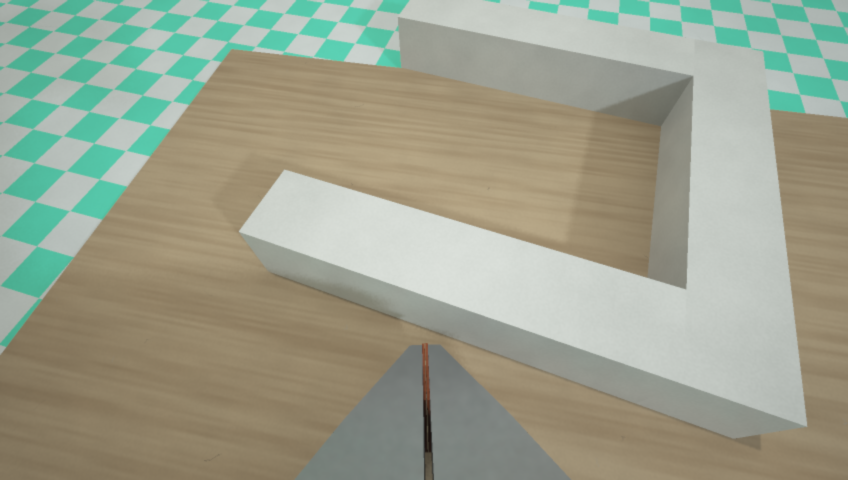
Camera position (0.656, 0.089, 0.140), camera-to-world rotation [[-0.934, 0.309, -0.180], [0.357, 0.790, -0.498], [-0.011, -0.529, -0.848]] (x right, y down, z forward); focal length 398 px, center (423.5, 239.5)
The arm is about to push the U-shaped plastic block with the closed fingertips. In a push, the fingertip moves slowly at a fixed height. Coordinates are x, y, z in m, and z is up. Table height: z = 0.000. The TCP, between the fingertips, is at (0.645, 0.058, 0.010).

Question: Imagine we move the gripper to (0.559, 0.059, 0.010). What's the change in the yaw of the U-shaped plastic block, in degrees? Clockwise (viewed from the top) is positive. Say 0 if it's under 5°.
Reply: -19

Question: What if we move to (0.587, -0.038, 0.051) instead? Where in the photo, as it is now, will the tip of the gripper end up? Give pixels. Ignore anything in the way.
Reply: (475, 44)
